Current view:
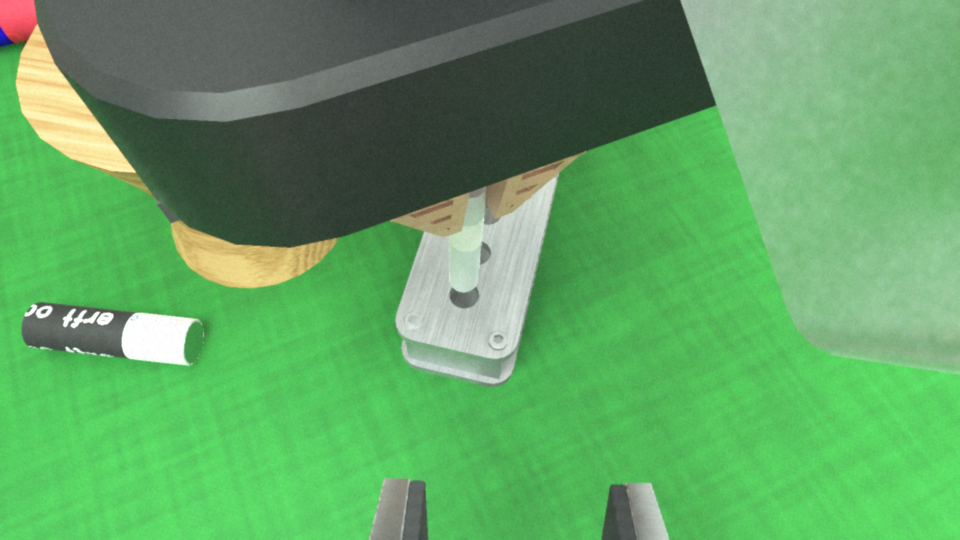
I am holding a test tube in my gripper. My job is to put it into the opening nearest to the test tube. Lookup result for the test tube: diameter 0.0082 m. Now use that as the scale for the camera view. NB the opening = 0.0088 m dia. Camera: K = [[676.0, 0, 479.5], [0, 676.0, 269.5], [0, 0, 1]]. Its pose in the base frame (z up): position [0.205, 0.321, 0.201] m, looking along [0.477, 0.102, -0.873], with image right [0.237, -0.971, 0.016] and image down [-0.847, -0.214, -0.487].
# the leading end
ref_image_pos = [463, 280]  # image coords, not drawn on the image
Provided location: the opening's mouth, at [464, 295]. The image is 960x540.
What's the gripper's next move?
It's lined up and straight, so guide it straight in.
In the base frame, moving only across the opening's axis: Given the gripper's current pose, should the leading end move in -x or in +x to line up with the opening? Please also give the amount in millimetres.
+x, 0.2 mm
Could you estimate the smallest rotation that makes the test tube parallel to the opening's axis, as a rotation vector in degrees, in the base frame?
[-2, -1, 0]
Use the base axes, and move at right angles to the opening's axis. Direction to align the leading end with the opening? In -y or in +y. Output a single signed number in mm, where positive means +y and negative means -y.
-0.1
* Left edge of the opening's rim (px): [449, 295]
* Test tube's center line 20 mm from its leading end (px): [465, 243]
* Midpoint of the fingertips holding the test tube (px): [470, 208]
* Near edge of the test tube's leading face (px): [463, 292]
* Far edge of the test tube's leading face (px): [463, 269]
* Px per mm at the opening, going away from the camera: 3.0
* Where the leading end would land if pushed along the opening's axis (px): [463, 295]
